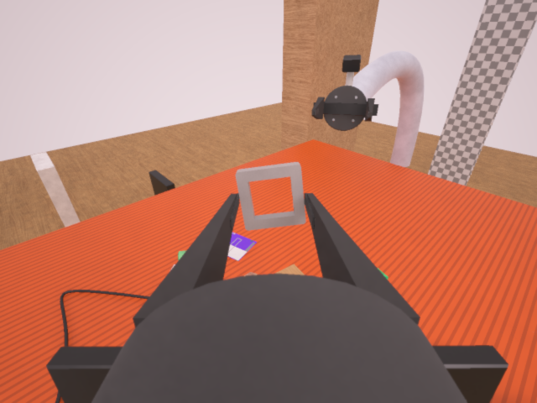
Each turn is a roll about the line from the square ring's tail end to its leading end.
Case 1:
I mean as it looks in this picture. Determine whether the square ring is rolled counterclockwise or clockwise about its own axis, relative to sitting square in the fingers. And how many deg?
Counterclockwise, 7°
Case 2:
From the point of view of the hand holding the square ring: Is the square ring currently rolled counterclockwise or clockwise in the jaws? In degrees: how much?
Counterclockwise, 7°
